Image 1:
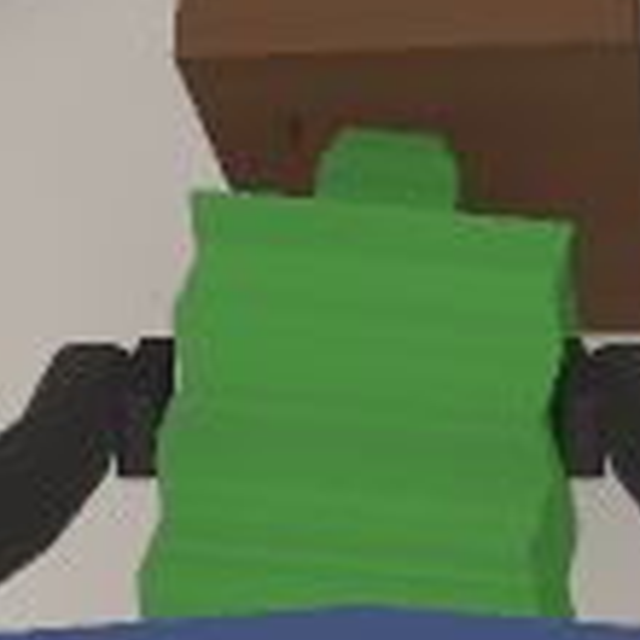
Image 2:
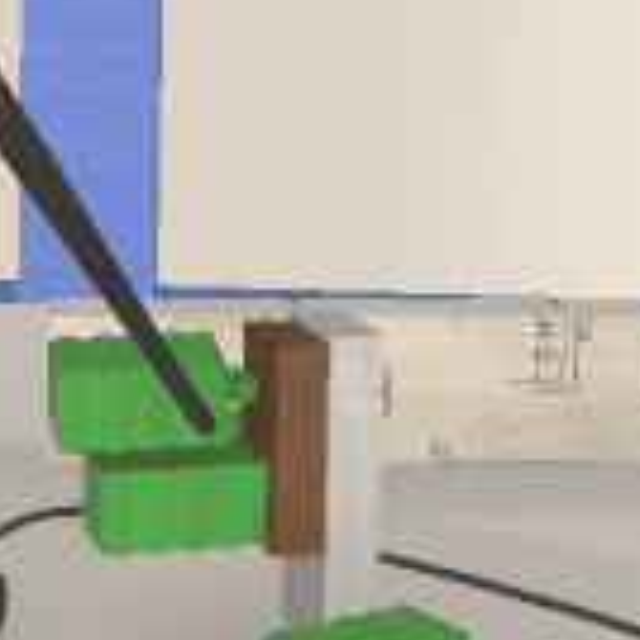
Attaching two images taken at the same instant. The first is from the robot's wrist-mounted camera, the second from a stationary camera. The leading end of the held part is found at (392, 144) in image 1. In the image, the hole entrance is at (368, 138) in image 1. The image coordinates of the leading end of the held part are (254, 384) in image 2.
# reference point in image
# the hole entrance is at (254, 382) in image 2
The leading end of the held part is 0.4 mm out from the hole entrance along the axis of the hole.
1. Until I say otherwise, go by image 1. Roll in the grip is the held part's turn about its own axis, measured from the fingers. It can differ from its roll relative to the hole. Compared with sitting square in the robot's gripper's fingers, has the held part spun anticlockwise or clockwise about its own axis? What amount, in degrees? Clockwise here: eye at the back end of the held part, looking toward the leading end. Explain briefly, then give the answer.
Across its leading end, its midline runs from (345, 139) to (440, 148)
Square in the fingers, that would run from (345, 139) to (440, 148)
So it's rolled about 0°
Final answer: 0 deg
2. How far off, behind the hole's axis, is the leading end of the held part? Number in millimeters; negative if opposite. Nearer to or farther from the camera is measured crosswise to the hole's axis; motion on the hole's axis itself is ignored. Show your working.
Image 1: leading end at (392, 144), hole at (368, 138)
Image 2: leading end at (254, 384), hole at (254, 382)
Let g be the gap along the axis, d the offset away from image 1's camera, and s the offset to the right in image 1
s ≈ 1.5 mm
In image 1 it looks 0.3 mm out along the axis: 0.9 g + 0.44 d = 0.3
In image 2 it looks 0.4 mm across the axis (down is positive): 0.93 d + 0.37 s = 0.4
Solving: g = 0.4 mm, d = -0.2 mm
Final answer: -0.2
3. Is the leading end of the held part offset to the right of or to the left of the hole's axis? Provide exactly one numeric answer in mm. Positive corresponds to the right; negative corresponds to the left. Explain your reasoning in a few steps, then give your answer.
Leading end at (392, 144), hole at (368, 138)
Gap along the axis ≈ 0.4 mm
Pushed straight in, it lands at (392, 137)
Its miss has a component of 23.7 px to the right
Scale that way ≈ 16.11 px/mm
Offset = 23.7 / 16.11 = 1.5 mm
Final answer: 1.5
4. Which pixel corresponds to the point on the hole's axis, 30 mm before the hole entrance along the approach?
(356, 605)
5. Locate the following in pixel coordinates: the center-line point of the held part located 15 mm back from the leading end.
(367, 372)
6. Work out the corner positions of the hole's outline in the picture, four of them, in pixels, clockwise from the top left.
(284, 119), (440, 113), (451, 156), (299, 162)
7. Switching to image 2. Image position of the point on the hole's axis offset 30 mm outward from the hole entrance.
(117, 388)
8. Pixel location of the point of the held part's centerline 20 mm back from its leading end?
(161, 389)
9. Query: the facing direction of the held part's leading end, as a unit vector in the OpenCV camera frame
[0.97, -0.02, 0.24]
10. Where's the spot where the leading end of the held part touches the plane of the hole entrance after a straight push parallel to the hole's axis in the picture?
(256, 384)
